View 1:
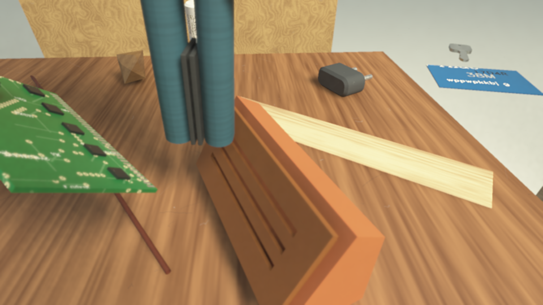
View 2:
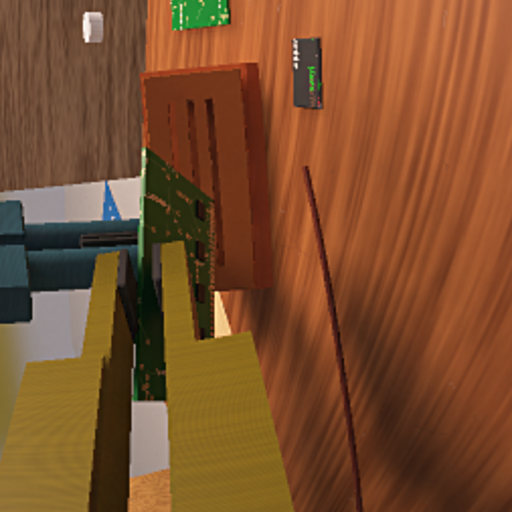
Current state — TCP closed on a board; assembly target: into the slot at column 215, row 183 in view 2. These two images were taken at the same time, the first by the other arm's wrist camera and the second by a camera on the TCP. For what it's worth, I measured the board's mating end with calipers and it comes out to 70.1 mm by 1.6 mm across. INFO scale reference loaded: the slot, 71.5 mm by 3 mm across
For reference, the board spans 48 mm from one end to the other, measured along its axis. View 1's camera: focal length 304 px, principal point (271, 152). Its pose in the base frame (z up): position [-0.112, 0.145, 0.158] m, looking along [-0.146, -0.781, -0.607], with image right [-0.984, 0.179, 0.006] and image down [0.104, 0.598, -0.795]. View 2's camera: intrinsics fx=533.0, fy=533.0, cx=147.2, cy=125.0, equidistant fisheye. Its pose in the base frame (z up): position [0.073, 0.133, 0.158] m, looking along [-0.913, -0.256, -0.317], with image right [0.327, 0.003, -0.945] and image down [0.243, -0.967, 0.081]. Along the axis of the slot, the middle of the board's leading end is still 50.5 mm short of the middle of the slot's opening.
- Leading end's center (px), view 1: (101, 138)
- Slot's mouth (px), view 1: (235, 200)
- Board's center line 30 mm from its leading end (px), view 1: (22, 122)
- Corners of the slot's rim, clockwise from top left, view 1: (212, 152), (274, 265), (270, 271), (210, 156)
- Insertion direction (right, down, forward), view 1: [0.77, 0.18, 0.61]
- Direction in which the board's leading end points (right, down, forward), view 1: [0.30, 0.13, 0.94]
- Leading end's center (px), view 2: (212, 297)
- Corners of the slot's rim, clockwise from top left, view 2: (205, 99), (212, 98), (225, 265), (218, 265)
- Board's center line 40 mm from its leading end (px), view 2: (155, 273)
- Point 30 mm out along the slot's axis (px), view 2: (209, 194)
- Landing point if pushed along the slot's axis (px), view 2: (223, 258)
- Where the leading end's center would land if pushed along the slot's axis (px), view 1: (212, 159)
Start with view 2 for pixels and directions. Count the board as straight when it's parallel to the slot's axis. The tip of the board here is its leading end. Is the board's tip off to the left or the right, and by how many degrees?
The right, 19.2°
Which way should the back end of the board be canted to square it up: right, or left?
It should be canted right.
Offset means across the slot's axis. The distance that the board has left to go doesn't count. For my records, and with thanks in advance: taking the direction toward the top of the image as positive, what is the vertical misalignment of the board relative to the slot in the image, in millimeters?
-32 mm
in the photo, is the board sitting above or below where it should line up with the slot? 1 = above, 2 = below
2
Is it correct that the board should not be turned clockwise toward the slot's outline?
No
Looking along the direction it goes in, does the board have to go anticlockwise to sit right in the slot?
No
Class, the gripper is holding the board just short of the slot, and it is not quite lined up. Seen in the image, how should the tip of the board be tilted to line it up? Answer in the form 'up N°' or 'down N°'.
up 26.5°
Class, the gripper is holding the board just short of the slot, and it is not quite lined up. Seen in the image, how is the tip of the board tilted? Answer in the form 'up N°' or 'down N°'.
down 26.5°
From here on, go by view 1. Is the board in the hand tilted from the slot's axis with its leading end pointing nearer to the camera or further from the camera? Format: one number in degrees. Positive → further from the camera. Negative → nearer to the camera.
33.6
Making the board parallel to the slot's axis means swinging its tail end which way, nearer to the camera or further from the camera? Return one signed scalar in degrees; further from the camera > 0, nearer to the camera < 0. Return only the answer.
33.6
